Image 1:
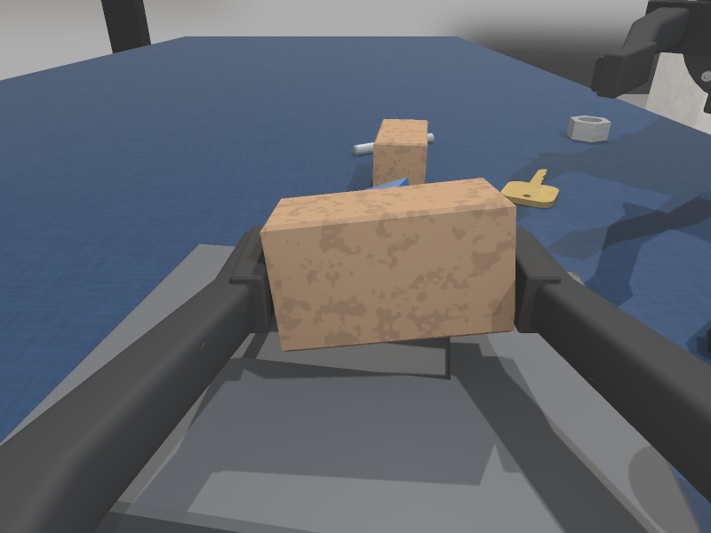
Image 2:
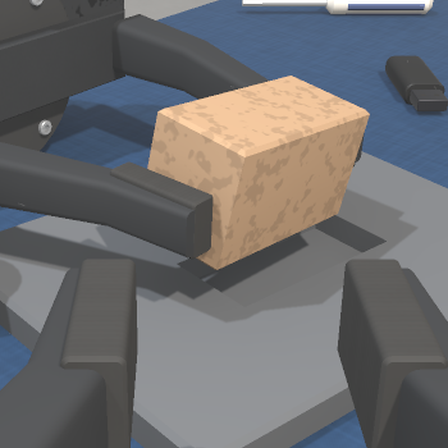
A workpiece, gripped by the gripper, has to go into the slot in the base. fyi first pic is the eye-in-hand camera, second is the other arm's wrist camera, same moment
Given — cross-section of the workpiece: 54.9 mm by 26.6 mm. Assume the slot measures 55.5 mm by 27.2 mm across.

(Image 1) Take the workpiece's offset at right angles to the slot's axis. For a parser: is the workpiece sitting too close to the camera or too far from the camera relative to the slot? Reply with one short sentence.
It is too close to the camera.

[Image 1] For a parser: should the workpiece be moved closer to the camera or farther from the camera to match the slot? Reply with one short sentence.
It should be moved farther from the camera.

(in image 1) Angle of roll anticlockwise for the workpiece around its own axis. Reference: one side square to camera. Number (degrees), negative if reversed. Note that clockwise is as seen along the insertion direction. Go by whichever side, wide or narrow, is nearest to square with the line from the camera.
+1.4

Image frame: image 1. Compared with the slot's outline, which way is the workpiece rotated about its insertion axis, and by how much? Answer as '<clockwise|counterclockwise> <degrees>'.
counterclockwise 9.3

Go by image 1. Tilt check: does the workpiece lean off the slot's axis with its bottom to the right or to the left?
Right

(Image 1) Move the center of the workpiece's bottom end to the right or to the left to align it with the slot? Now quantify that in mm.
11.4 mm left

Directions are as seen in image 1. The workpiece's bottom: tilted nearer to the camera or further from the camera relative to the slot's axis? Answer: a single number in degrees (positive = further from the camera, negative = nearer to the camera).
-7.1

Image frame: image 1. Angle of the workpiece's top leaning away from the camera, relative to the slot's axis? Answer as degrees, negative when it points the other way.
+7.1
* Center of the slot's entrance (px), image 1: [351, 337]
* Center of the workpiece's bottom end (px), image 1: [393, 317]
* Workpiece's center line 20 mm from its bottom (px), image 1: [387, 246]
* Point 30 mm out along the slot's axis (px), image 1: [351, 242]
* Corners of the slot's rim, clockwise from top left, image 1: [272, 302], [449, 319], [450, 380], [241, 357]
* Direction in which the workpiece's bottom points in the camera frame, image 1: [0.11, 0.92, 0.37]
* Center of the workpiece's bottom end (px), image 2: [242, 220]
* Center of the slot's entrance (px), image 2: [284, 252]
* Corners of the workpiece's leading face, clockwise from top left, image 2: [142, 225], [263, 179], [332, 216], [215, 270]
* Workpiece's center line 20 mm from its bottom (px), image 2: [259, 152]
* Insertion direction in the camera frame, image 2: [-0.02, 0.82, 0.58]
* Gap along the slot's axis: 11.6 mm
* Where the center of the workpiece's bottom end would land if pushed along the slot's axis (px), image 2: [239, 258]
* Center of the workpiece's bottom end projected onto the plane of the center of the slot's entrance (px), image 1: [392, 352]
